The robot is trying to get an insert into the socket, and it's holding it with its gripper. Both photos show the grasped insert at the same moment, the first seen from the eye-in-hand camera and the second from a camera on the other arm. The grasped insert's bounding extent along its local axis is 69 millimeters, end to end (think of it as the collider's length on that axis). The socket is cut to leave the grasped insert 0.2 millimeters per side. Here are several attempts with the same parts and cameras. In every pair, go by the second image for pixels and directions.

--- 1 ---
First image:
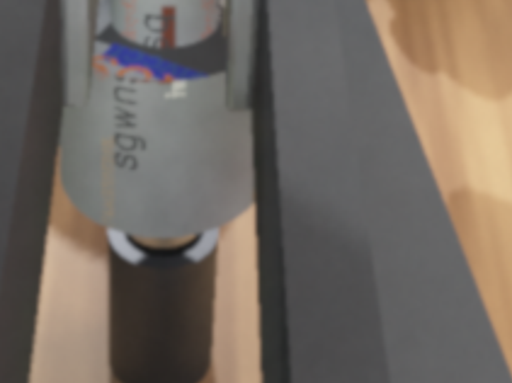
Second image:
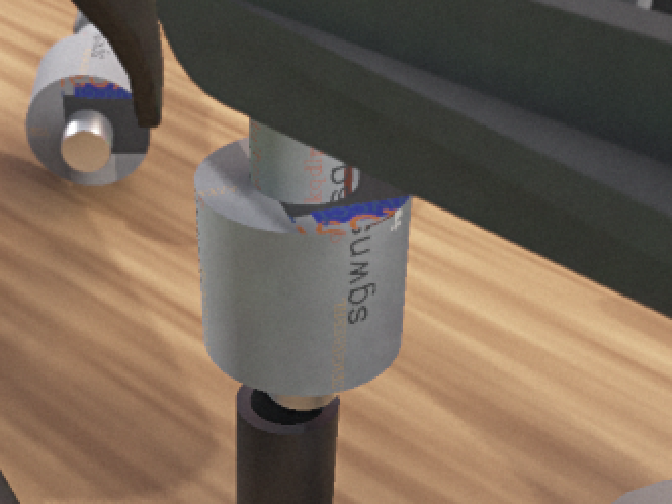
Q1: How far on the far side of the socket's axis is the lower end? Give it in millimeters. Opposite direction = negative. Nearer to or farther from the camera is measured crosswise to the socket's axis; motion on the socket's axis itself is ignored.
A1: -1.6
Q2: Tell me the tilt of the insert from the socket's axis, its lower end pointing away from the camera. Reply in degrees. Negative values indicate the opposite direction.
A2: 0

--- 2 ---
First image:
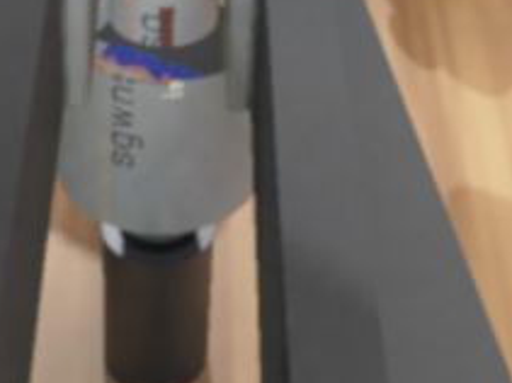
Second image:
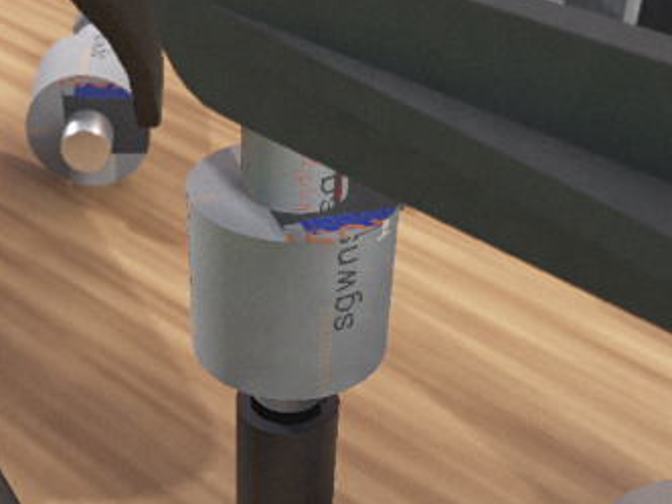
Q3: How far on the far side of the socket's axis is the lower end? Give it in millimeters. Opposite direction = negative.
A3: 0.0
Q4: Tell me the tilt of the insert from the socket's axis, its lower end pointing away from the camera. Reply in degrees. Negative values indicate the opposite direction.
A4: 0

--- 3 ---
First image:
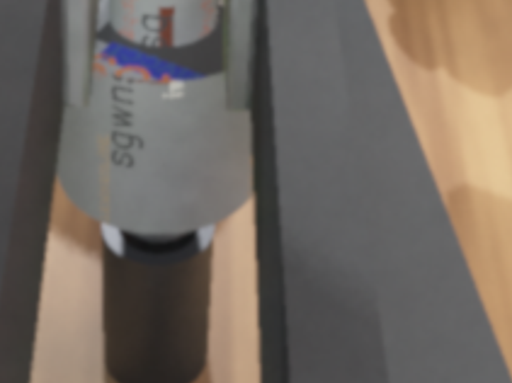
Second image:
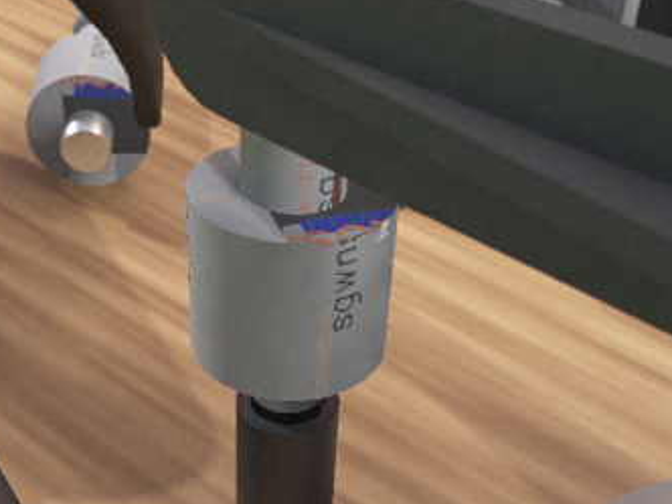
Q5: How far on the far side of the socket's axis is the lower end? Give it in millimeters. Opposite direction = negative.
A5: 0.1
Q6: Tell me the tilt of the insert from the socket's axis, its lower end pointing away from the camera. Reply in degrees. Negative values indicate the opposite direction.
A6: 0

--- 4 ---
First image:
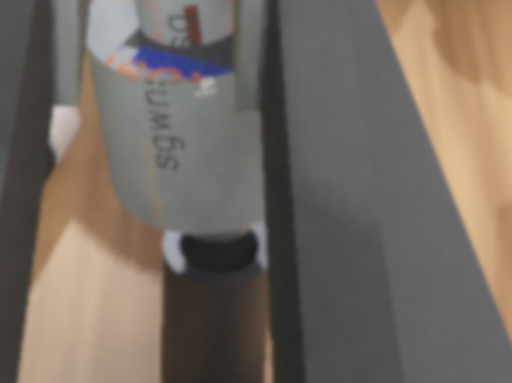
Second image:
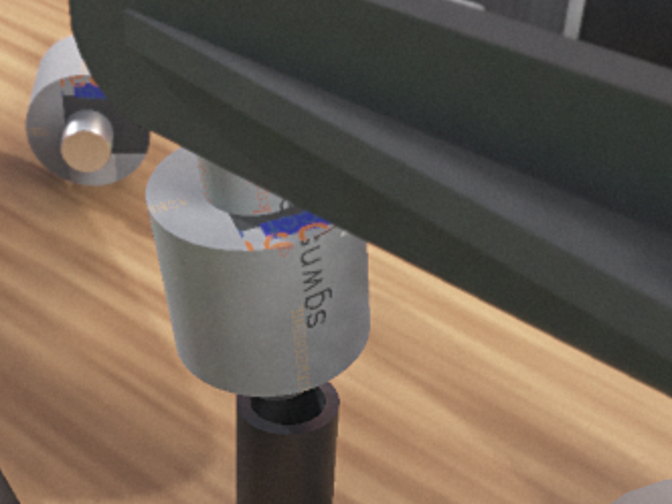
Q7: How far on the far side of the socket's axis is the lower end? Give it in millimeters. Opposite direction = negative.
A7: 1.1
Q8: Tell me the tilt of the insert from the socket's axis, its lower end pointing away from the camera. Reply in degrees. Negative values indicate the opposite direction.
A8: 6
